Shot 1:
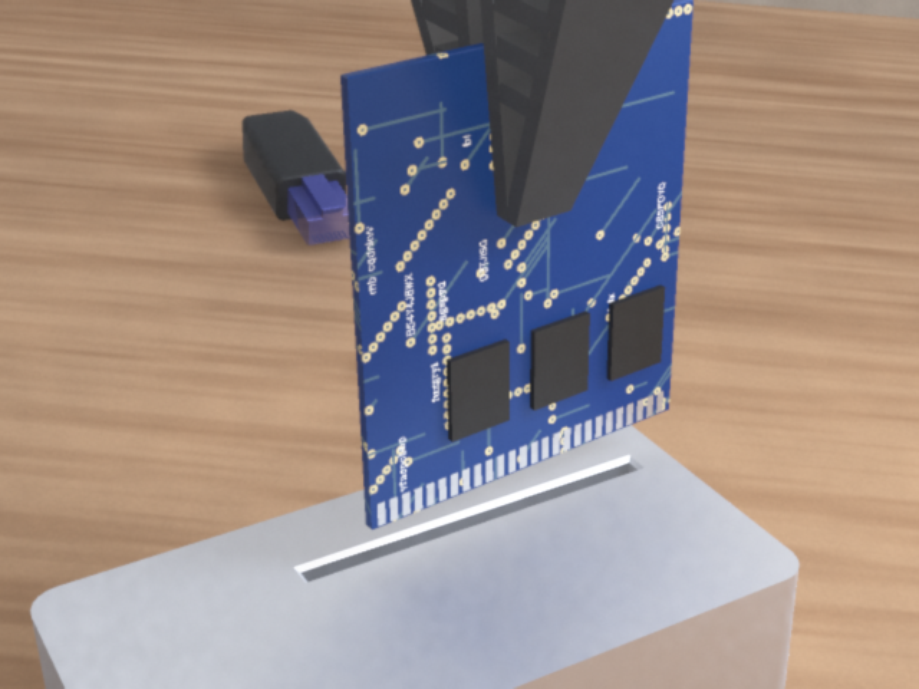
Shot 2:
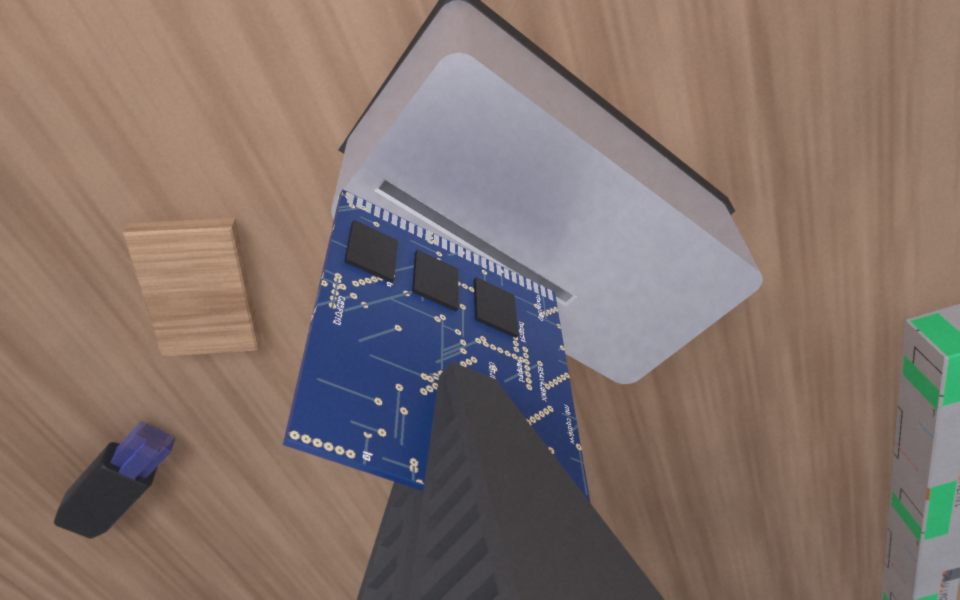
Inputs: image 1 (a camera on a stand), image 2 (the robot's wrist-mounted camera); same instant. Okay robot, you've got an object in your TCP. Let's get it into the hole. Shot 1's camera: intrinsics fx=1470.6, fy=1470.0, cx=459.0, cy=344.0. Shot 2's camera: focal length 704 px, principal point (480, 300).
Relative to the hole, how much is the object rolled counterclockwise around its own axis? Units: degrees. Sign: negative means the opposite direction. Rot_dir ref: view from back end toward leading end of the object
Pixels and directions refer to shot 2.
+6
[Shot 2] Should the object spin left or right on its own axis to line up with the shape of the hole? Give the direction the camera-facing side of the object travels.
right
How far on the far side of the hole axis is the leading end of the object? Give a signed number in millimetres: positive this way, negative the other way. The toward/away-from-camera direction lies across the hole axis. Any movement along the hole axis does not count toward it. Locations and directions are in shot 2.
-5.1
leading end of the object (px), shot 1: (526, 464)
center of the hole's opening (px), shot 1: (477, 515)
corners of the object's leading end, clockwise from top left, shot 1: (370, 524), (658, 407), (665, 411), (376, 529)
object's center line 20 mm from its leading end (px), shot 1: (527, 343)
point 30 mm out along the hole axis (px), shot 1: (475, 332)
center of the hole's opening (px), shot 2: (482, 247)
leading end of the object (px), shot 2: (453, 245)
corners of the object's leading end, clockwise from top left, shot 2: (346, 190), (552, 290), (548, 294), (342, 195)
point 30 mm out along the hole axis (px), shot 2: (486, 337)
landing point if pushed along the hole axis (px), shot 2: (453, 229)
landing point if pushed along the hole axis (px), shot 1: (526, 499)
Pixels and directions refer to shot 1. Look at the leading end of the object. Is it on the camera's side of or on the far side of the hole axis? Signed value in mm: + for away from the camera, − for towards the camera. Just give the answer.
+4.1
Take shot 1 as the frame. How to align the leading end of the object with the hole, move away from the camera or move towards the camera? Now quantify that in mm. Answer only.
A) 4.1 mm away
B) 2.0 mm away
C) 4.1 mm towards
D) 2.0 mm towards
C
